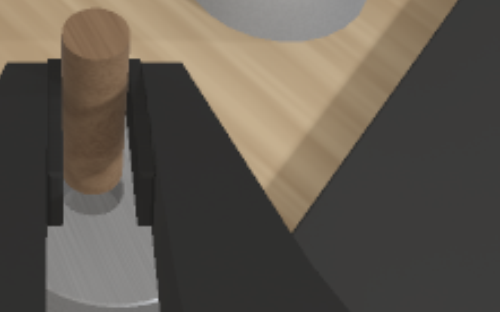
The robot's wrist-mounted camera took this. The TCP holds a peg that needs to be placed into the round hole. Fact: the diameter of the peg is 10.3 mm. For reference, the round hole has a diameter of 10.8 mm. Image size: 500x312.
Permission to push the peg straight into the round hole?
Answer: Yes. It's lined up and straight, so slide it straight in.
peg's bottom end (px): (91, 168)
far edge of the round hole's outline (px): (93, 161)
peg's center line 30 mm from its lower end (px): (95, 51)
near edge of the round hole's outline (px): (89, 213)
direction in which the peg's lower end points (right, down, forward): [0.01, 0.74, 0.67]
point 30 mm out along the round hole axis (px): (99, 70)
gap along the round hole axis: 4.8 mm
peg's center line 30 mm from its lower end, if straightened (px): (100, 48)
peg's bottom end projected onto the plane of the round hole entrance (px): (90, 186)
